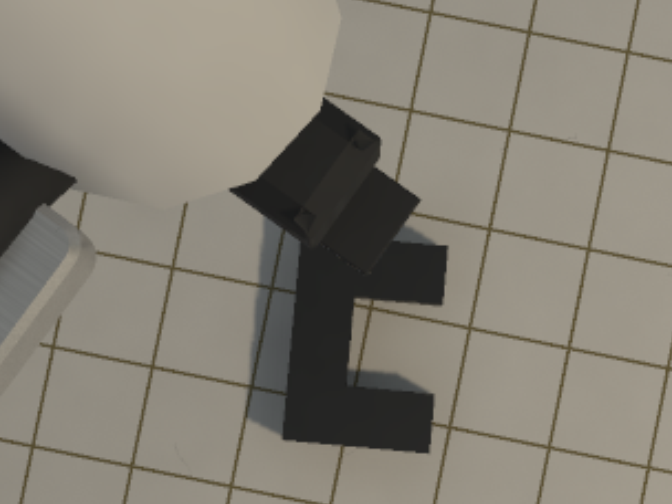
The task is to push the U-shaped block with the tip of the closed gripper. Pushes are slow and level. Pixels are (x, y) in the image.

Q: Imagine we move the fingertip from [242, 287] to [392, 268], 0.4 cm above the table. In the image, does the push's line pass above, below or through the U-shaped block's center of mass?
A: Above it

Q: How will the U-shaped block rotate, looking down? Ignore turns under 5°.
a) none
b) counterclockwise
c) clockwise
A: c
